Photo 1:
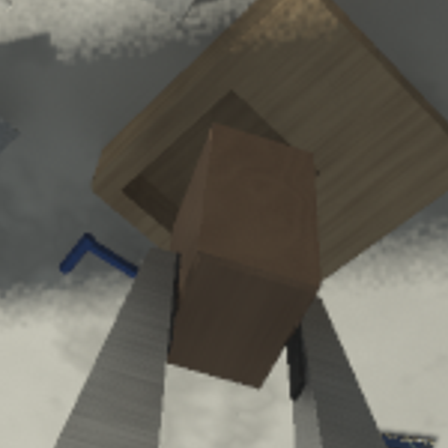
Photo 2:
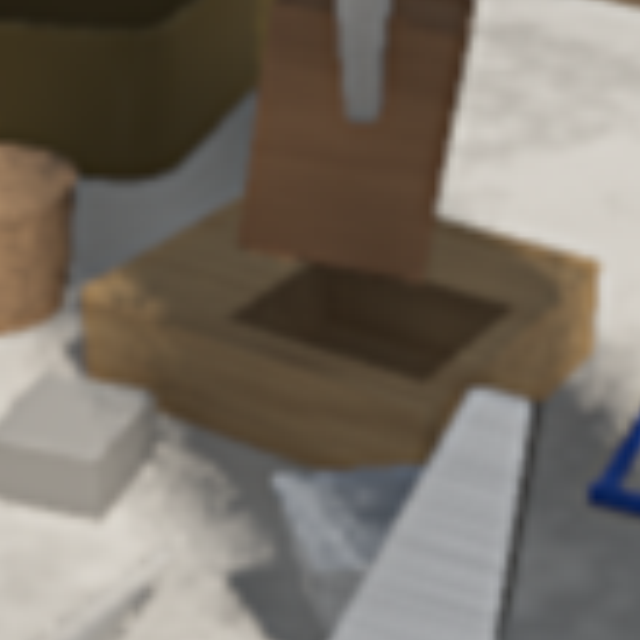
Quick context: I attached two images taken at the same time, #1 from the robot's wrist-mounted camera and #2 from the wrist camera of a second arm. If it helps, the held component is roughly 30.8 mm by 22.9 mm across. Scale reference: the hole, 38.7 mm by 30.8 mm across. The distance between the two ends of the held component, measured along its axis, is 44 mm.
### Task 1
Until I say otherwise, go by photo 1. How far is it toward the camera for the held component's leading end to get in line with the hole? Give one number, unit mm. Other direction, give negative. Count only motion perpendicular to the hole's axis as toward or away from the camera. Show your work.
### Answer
Photo 1: leading end at (240, 188), hole at (218, 182)
Photo 2: leading end at (337, 238), hole at (371, 312)
Let g be the gap along the axis, d the offset away from photo 1's camera, and s the offset to the right in photo 1
s ≈ 5.2 mm
In photo 1 it looks 1.3 mm out along the axis: 0.48 g + 0.88 d - 0.02 s = 1.3
In photo 2 it looks 12.3 mm out along the axis: 0.88 g + 0.11 d + 0.46 s = 12.3
Solving: g = 11.9 mm, d = -4.9 mm
Final answer: -4.9

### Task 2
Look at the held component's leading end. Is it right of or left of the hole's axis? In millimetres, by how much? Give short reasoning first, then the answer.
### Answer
Leading end at (240, 188), hole at (218, 182)
Gap along the axis ≈ 11.8 mm
Pushed straight in, it lands at (239, 165)
Its miss has a component of 21.3 px right
Scale that way ≈ 4.1 px/mm
Offset = 21.3 / 4.1 = 5.2 mm
Final answer: right, 5.2 mm

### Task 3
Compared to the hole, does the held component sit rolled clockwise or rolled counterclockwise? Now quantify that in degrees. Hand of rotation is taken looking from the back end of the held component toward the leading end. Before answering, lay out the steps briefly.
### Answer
Across its leading end, its midline runs from (196, 175) to (283, 201)
Matched to the hole, that would run from (207, 160) to (271, 215)
So it's rolled about 27° counterclockwise
Final answer: counterclockwise, 27 degrees

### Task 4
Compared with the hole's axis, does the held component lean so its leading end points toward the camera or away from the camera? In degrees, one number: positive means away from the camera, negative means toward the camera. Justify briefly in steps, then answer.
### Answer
If it were straight, the held component would be seen about 29° from end-on
It's seen about 37° from end-on
Its back end leans 37 - 29 = 8° away from the camera, so its leading end points toward the camera
Final answer: -8

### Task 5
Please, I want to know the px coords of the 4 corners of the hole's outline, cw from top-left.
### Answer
(120, 190), (231, 88), (320, 173), (206, 264)

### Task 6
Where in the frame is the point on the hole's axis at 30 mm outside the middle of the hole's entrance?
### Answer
(215, 249)

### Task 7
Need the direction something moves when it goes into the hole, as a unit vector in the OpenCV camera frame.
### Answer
[0.09, -0.51, 0.86]

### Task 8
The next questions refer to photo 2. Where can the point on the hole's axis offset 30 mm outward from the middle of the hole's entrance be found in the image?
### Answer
(374, 147)

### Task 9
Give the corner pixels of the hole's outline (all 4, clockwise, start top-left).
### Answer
(224, 319), (326, 251), (516, 306), (423, 383)

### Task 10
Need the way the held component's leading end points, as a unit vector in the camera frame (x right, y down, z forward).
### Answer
[-0.20, 0.86, 0.46]

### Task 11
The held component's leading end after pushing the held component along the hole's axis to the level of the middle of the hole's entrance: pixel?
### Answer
(337, 301)

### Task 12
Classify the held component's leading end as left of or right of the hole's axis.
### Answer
left

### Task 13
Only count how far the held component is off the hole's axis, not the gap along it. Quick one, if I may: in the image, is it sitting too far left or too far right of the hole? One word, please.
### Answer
left
